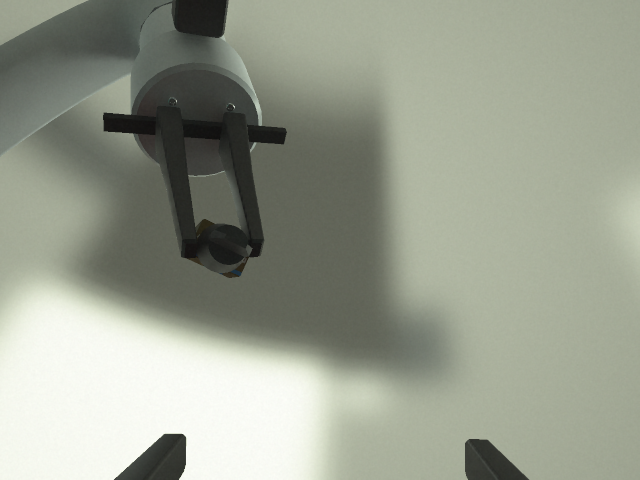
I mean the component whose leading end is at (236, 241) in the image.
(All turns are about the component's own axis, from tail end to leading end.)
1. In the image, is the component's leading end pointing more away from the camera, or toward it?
toward

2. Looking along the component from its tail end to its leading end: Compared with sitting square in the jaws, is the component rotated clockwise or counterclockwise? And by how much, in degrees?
counterclockwise, 26.3°

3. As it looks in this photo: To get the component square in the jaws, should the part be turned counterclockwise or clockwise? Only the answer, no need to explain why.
counterclockwise

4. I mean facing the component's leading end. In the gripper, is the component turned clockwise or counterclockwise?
clockwise

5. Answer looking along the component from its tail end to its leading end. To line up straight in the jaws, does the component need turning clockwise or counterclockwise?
clockwise
